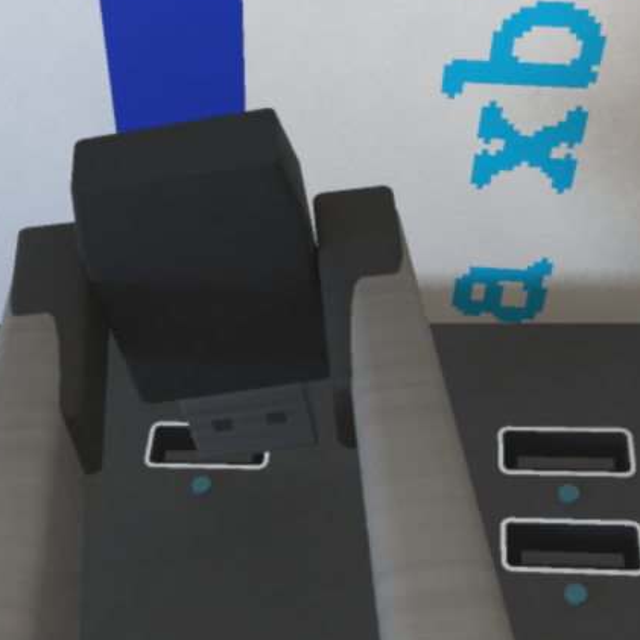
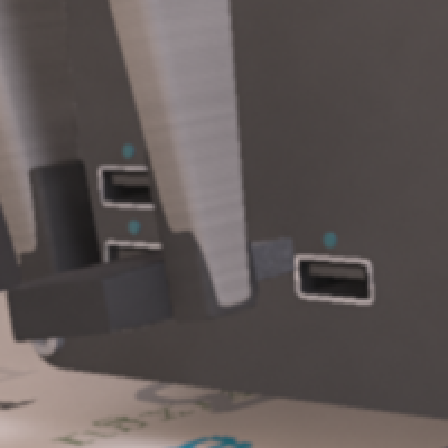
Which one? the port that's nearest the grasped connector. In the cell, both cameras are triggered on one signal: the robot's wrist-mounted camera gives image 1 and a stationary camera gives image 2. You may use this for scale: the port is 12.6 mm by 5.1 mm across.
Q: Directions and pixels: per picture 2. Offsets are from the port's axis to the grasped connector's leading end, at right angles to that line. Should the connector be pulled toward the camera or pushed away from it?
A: pulled
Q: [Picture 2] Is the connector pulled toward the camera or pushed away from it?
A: pushed
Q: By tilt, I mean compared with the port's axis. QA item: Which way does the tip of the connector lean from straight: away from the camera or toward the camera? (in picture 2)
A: The tip leans 3.2° away from the camera.
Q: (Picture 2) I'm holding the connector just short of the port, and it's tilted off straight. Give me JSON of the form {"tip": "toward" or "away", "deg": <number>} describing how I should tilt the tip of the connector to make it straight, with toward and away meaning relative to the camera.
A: {"tip": "toward", "deg": 3.2}
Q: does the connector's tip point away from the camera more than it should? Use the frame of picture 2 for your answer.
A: yes
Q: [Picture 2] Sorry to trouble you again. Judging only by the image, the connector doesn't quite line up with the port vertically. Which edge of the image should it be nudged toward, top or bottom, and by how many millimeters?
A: Bottom, 5.3 mm
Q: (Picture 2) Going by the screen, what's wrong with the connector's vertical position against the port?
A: It's high
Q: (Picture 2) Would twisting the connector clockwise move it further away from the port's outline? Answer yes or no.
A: No
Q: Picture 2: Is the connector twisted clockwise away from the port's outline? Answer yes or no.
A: No
